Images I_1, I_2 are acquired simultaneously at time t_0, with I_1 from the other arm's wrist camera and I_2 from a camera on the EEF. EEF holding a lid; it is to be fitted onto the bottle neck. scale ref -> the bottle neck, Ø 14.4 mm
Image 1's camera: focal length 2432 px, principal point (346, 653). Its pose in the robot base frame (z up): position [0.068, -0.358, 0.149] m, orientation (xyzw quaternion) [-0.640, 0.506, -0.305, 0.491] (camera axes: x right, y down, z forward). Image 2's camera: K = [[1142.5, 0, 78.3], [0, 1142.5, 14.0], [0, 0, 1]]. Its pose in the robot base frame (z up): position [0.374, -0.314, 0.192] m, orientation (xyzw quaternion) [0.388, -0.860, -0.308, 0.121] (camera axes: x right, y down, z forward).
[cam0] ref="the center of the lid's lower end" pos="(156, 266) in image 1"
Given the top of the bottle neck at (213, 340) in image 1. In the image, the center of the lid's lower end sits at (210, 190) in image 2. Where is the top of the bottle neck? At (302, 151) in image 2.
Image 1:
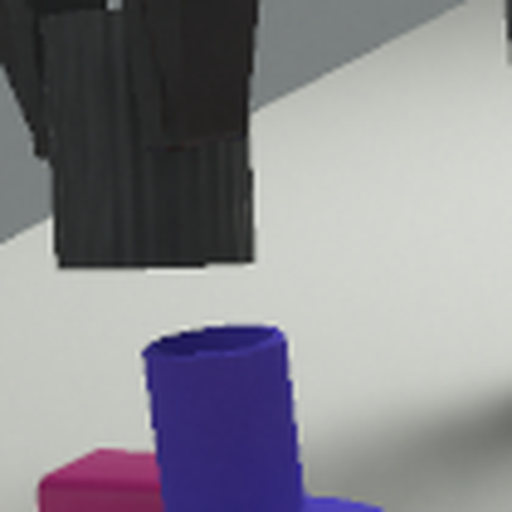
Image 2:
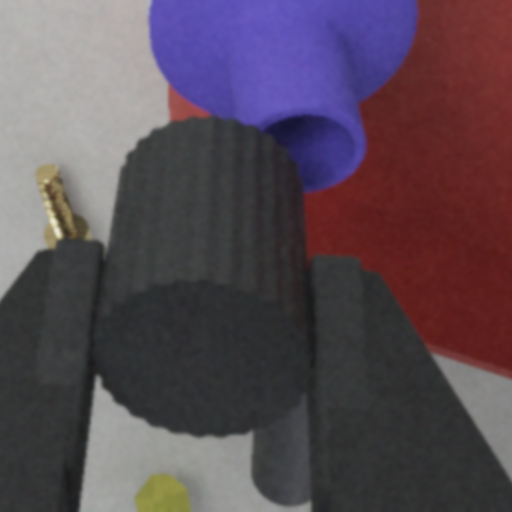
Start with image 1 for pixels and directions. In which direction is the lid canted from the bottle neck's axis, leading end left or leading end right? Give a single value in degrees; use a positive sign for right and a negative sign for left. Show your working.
Leading end at (156, 266)
10 mm back along its center line: (151, 167)
If it were straight, that would be at (143, 168)
The difference has a component of 8.3 px right
At about 9.9 px/mm, that's 8.3 / 9.9 = 0.8 mm
Its tail end leans asin(0.8 / 10) = 5° that way, so its leading end points left
Final answer: -5

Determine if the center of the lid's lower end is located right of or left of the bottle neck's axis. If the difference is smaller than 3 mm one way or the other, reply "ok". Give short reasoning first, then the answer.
Leading end at (156, 266), bottle neck at (213, 340)
Gap along the axis ≈ 6.2 mm
Pushed straight on, it lands at (164, 326)
Its miss has a component of 47.2 px left
Scale that way ≈ 9.89 px/mm
Offset = 47.2 / 9.89 = 4.8 mm
Final answer: left

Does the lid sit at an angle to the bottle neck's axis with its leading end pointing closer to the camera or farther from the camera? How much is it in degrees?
9 deg closer

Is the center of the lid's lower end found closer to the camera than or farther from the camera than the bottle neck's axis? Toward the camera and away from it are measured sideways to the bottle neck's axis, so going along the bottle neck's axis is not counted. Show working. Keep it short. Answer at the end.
Image 1: leading end at (156, 266), bottle neck at (213, 340)
Image 2: leading end at (210, 190), bottle neck at (302, 151)
Let g be the gap along the axis, d the offset away from image 1's camera, and s the offset to the right in image 1
s ≈ -4.8 mm
In image 1 it looks 8.1 mm out along the axis: 0.98 g + 0.2 d = 8.1
In image 2 it looks -10.7 mm across the axis (right is positive): -0.78 d + 0.63 s = -10.7
Solving: g = 6.3 mm, d = 9.8 mm
Final answer: farther

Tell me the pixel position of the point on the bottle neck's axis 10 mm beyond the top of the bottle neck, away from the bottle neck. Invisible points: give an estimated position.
(201, 240)

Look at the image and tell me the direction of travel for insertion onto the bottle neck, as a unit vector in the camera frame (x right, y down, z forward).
[0.11, 0.94, 0.33]

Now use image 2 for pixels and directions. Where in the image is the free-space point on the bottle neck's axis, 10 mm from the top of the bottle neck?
(313, 218)

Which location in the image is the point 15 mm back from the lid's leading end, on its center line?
(204, 286)

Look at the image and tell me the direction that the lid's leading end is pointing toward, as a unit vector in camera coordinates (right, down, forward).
[0.13, -0.50, 0.85]

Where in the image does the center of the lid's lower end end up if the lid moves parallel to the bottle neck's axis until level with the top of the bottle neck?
(206, 150)
